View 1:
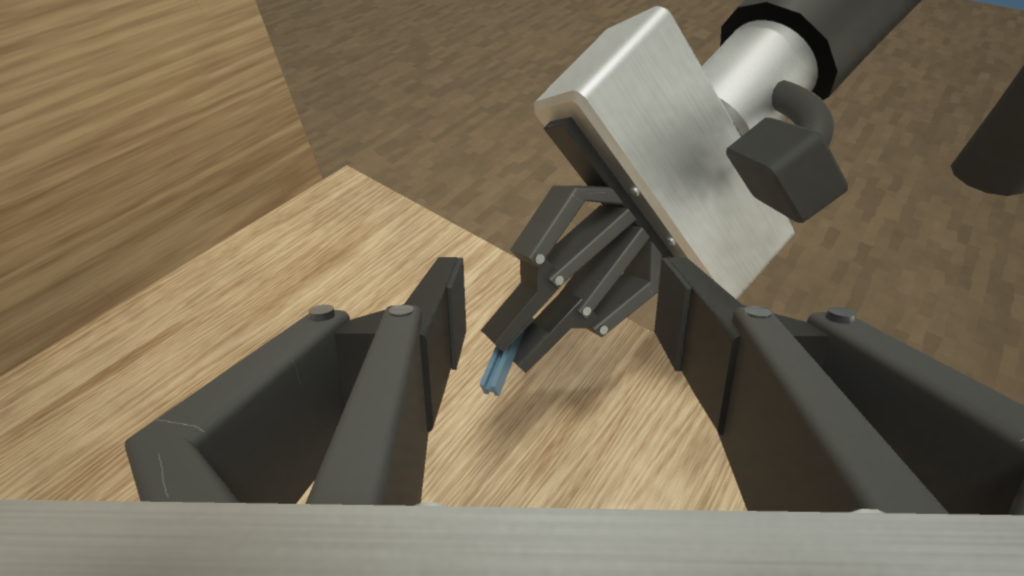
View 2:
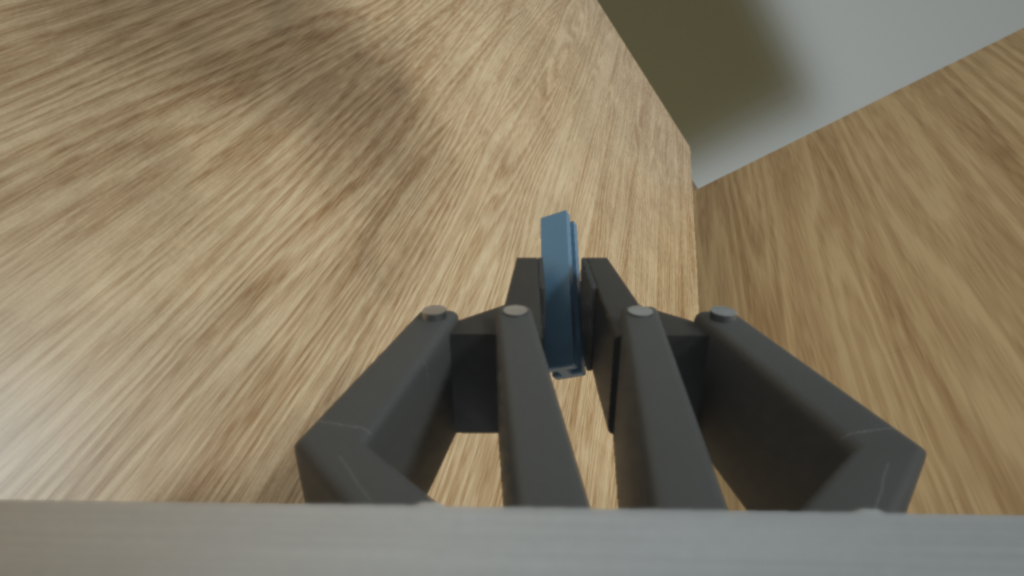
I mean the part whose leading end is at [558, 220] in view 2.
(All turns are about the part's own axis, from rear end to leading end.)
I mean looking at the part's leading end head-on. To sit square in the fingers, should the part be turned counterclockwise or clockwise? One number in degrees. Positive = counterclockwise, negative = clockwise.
27
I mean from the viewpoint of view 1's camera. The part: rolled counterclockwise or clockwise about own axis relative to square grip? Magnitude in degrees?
Clockwise, 27°
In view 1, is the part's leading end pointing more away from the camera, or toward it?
Toward
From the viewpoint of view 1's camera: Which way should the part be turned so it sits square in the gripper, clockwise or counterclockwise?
Counterclockwise
